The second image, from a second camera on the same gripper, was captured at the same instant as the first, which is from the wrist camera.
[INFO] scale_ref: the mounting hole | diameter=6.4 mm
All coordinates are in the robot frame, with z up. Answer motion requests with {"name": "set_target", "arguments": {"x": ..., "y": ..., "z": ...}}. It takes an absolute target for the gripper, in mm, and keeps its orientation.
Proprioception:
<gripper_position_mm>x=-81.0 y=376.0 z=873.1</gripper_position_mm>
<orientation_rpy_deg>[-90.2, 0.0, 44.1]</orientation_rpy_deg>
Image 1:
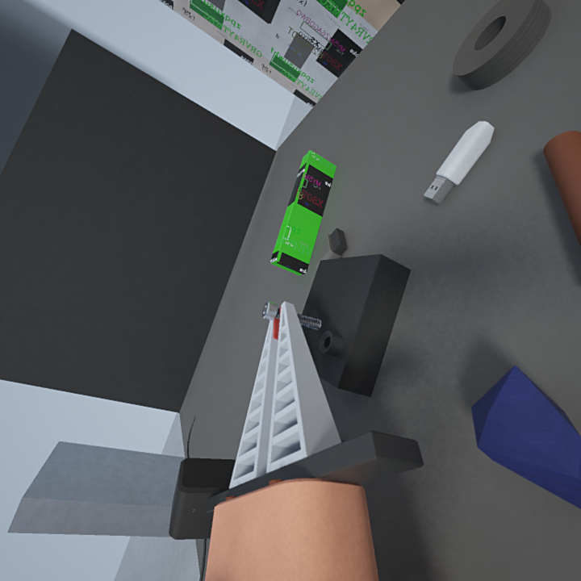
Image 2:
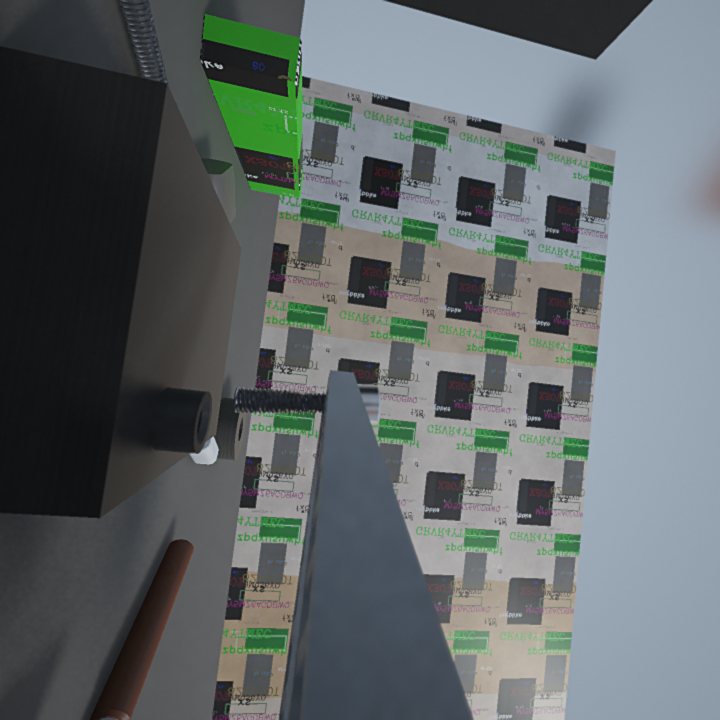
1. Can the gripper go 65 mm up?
{"name": "set_target", "arguments": {"x": -81.0, "y": 376.0, "z": 938.1}}
